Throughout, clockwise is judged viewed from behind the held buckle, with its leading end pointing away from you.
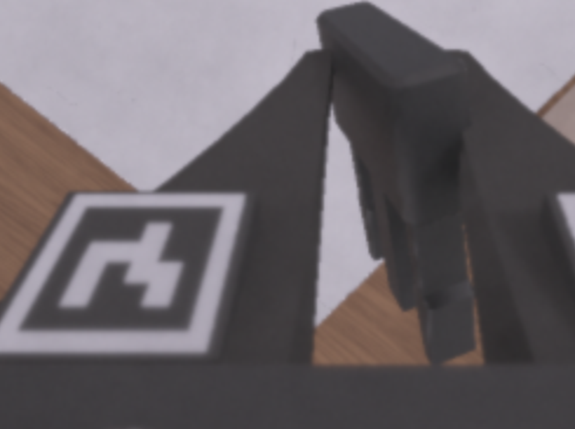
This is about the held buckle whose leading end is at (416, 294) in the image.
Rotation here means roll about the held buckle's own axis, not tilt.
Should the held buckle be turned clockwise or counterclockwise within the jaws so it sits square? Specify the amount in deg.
Clockwise, 19°

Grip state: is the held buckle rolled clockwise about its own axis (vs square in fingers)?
No
